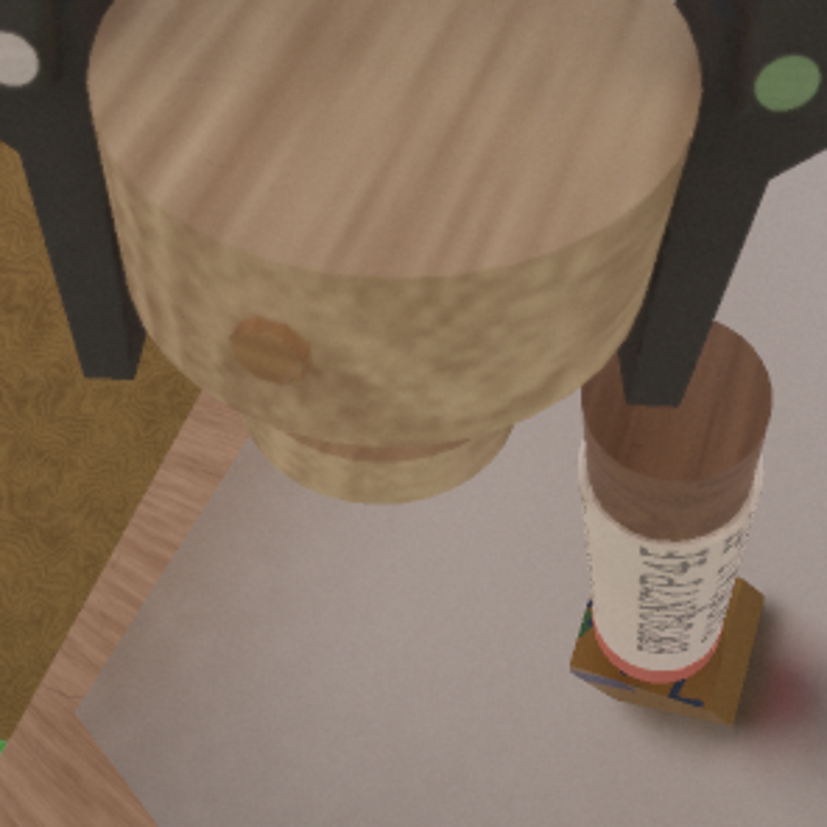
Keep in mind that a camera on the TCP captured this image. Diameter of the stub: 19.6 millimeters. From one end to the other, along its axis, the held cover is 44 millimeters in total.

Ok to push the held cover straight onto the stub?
No. Tilt the held cover's tail end 13 degrees left and 11 degrees closer to the camera, pivoting on its leading end. Shift the held cover 30.8 mm right and 4.7 mm closer to the camera. Then guide it straight on.
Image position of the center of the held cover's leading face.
(377, 385)
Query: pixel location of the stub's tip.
(674, 394)
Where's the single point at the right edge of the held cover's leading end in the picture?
(517, 379)
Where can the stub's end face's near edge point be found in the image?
(696, 479)
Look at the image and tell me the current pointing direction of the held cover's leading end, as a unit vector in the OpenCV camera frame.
[0.03, 0.61, 0.79]
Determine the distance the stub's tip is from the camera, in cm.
13.5 cm
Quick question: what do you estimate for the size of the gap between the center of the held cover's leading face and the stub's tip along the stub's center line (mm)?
5.6
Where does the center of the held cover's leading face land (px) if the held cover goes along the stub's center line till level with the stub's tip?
(386, 405)
